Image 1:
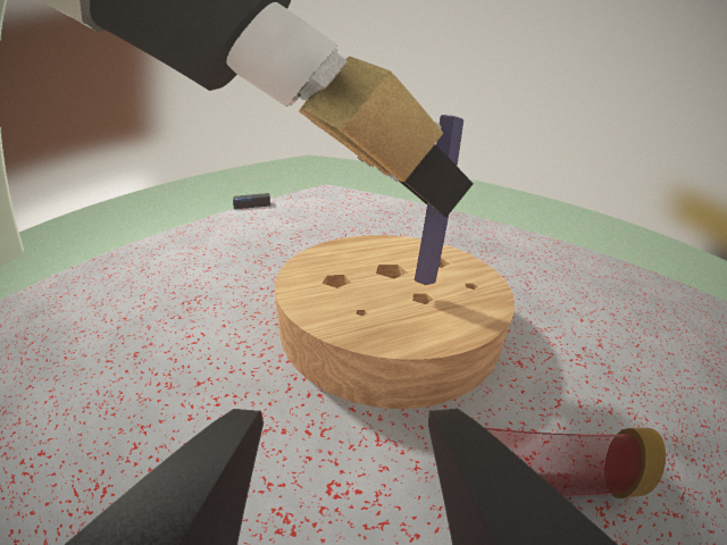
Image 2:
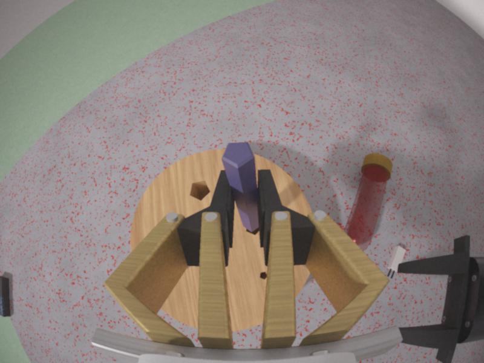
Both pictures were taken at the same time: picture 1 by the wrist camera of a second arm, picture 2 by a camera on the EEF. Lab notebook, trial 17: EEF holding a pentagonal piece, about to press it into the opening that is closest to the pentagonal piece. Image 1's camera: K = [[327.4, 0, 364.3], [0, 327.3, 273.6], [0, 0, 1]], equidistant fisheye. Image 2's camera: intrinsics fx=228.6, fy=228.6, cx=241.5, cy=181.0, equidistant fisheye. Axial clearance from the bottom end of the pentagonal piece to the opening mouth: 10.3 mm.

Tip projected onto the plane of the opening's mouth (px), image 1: (421, 296)
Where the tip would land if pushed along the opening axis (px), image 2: (251, 226)
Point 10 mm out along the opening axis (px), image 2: (253, 224)

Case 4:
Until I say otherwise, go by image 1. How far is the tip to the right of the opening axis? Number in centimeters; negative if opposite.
0.0
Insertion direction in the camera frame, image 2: [0.02, 0.37, 0.93]
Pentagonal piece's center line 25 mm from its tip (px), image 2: (249, 212)
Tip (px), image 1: (424, 281)
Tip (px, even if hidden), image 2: (251, 223)

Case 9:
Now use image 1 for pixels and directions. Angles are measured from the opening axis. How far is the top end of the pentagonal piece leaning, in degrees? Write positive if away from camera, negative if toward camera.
+6.5°
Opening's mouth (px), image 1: (422, 298)
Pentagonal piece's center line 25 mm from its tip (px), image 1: (432, 239)

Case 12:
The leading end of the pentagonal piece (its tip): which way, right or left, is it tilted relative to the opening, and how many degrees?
Left, 2.9°

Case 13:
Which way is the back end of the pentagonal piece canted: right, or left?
It's canted right.
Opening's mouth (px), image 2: (253, 227)

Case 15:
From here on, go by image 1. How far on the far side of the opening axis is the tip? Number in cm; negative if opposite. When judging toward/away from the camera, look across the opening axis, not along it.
0.2

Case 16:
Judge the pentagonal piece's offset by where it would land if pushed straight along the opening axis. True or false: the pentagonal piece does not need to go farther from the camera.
True
